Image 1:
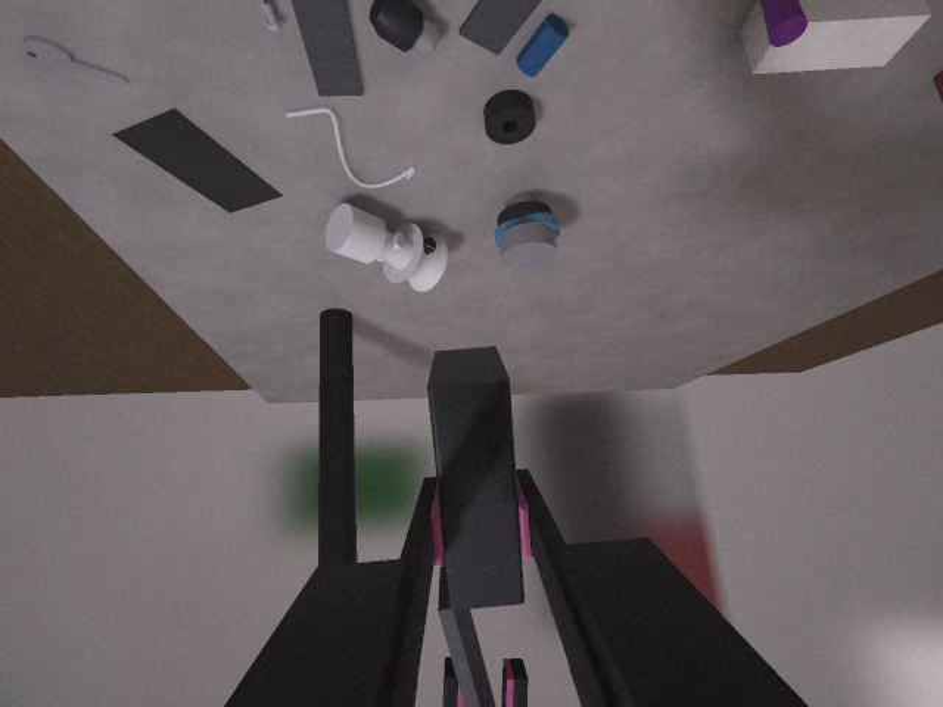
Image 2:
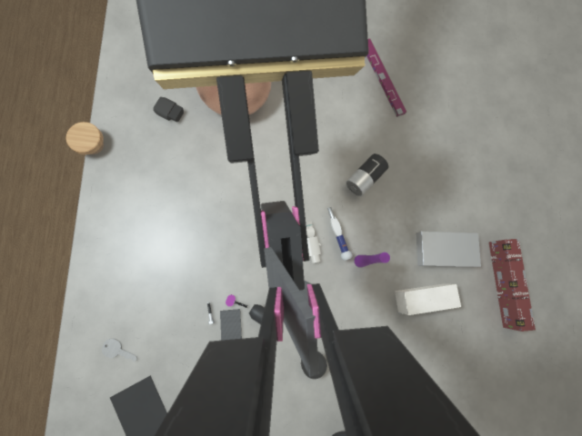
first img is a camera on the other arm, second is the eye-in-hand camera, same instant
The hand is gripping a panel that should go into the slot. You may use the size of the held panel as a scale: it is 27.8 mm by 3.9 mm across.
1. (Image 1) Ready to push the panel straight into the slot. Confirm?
No. Swing the panel's tail end 8° to the left, pivoting on its tip. Shift the panel 11 mm to the right and 2 mm nearer to the camera. Then slide it straight in.
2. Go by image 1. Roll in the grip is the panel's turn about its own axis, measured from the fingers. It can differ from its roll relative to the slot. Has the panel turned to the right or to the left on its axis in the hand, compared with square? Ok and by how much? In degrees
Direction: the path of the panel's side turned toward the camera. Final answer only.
0°
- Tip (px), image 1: (446, 574)
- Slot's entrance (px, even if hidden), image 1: (483, 556)
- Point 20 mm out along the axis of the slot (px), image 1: (488, 617)
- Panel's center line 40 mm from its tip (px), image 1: (476, 687)
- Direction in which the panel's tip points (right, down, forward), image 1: [-0.22, -0.95, -0.23]
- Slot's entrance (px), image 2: (287, 260)
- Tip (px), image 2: (269, 269)
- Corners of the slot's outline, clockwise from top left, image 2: (280, 238), (290, 237), (293, 282), (285, 283)
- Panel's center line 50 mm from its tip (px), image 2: (299, 323)
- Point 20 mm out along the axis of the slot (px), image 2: (293, 277)
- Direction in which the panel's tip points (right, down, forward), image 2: [-0.30, -0.32, 0.90]
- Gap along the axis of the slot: 6 mm
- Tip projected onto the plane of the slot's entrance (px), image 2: (268, 265)
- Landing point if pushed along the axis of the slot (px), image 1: (444, 557)
